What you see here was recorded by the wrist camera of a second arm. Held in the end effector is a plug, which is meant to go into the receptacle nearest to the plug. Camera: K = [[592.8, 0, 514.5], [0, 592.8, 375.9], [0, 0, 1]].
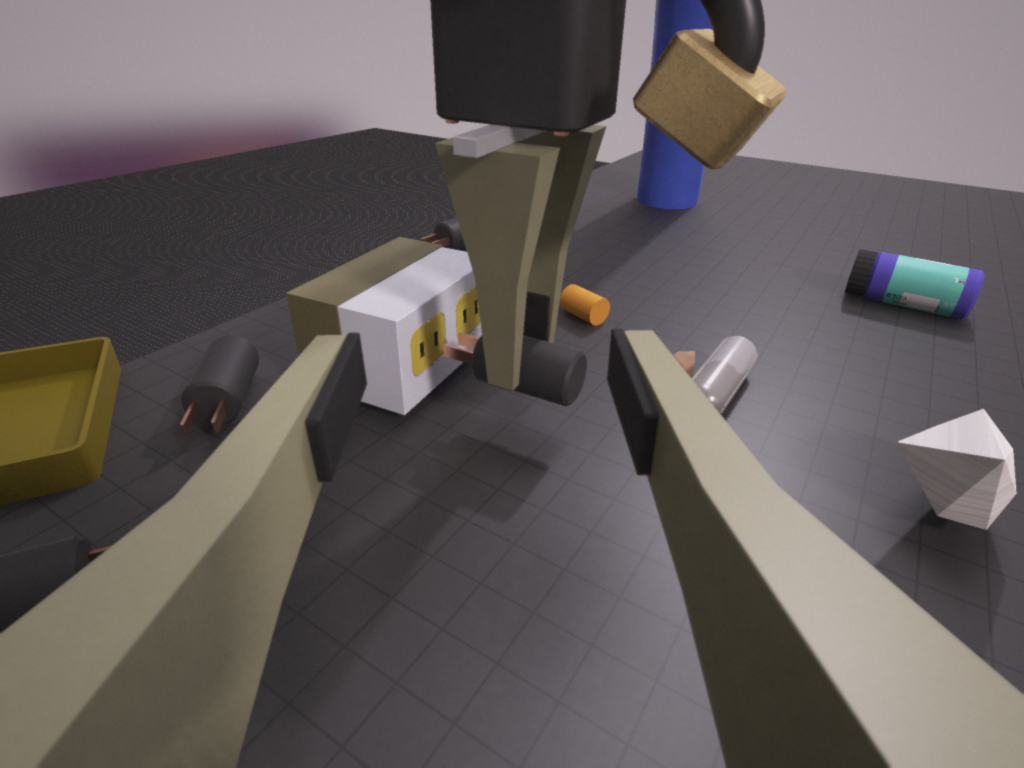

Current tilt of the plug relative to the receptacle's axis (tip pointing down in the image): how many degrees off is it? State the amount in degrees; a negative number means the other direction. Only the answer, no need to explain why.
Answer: -1
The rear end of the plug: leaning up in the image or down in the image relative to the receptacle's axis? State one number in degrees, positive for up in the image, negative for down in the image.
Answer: -1
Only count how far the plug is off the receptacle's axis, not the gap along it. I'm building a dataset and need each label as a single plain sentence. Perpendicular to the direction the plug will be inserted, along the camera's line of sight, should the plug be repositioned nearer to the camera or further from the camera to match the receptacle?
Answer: It should be repositioned nearer to the camera.
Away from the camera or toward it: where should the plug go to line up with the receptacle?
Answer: Toward it
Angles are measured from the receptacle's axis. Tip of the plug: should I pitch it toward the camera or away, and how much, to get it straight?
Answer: Toward, 2°
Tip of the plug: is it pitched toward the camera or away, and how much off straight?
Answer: Away, 2°
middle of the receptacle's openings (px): [429, 344]
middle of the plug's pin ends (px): [451, 344]
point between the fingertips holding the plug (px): [521, 367]
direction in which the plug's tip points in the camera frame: [-0.89, -0.26, 0.38]
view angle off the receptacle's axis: 60°
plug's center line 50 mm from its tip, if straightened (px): [546, 368]
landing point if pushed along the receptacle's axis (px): [432, 339]
